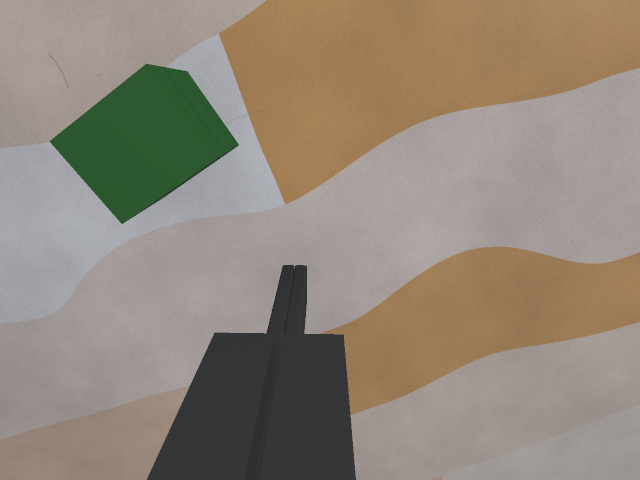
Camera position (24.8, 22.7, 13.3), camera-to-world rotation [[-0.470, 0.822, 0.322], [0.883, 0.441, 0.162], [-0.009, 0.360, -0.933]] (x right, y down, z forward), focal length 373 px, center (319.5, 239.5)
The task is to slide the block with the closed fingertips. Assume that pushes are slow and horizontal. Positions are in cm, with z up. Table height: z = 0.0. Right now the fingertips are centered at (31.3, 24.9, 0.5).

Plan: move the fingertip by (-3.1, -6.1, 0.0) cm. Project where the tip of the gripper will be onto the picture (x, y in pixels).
(172, 131)

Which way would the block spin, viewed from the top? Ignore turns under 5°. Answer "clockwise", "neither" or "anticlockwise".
anticlockwise
